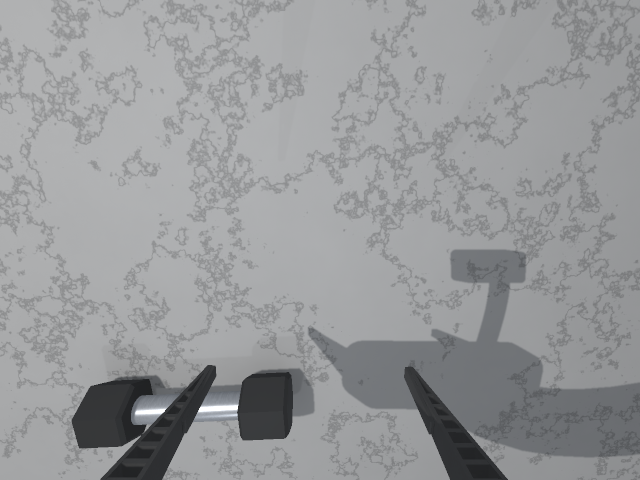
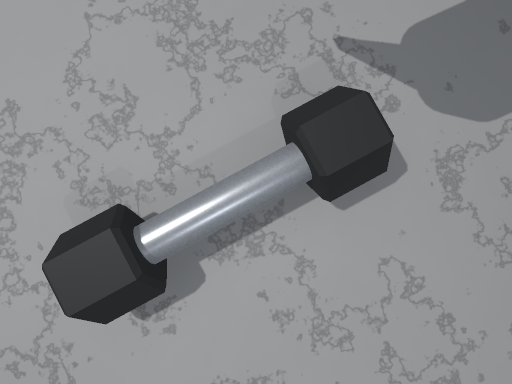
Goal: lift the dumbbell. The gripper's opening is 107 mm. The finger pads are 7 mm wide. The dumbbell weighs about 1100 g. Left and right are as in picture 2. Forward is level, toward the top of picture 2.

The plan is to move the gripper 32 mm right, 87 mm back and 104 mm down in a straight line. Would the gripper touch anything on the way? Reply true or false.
true
